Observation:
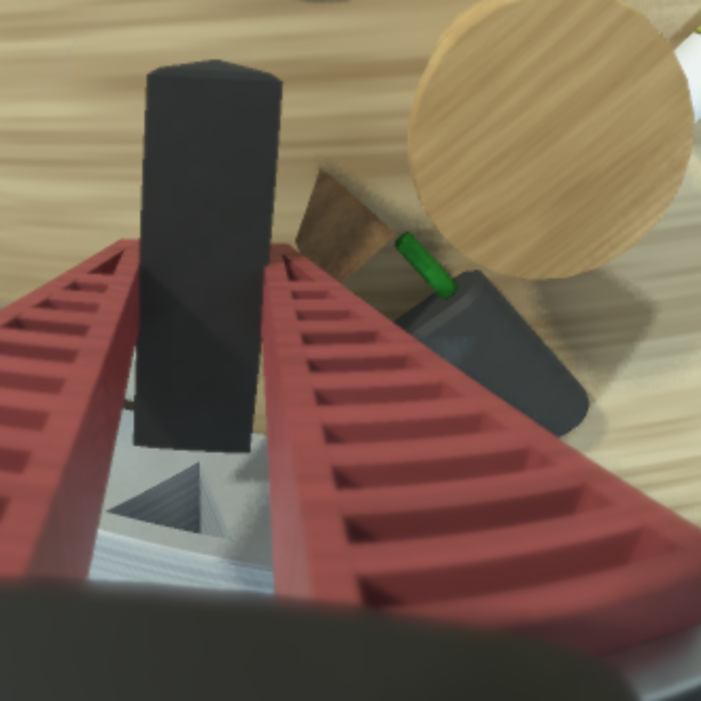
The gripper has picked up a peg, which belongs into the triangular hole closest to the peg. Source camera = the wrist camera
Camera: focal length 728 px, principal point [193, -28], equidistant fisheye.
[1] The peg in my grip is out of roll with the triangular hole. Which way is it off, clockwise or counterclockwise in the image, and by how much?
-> Counterclockwise, by 14°.

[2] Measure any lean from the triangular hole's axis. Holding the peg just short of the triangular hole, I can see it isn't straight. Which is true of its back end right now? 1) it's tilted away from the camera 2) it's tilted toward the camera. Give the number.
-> 1

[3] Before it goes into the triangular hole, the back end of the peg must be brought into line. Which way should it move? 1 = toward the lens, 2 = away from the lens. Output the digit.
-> 1

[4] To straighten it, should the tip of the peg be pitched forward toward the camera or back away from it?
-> The tip should be pitched back away from the camera.

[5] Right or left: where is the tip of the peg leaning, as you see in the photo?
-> left

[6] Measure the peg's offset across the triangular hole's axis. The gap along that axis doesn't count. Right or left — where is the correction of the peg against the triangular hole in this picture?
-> Left

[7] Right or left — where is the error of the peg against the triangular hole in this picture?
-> Right

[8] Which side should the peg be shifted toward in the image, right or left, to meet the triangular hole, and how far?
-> Left, 2.4 mm
